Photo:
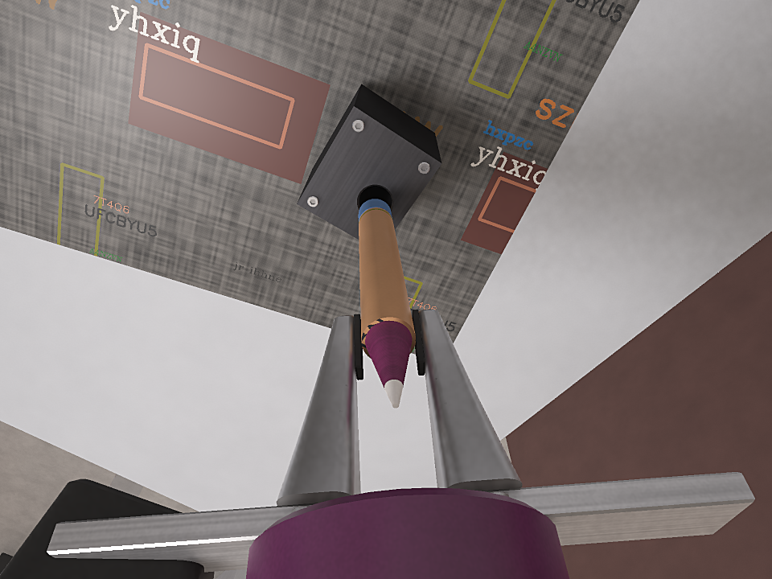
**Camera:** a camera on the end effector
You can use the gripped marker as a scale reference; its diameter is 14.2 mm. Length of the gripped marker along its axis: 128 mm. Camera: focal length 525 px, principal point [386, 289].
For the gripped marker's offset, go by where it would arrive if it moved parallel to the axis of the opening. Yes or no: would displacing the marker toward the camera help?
Yes

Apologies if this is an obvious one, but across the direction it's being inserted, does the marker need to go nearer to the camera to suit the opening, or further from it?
nearer

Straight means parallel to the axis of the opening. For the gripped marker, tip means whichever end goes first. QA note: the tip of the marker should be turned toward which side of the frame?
Right

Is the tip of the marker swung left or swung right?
It's swung left.

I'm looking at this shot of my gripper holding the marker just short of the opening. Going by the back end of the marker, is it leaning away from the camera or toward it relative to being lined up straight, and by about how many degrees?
Toward the camera, 5°
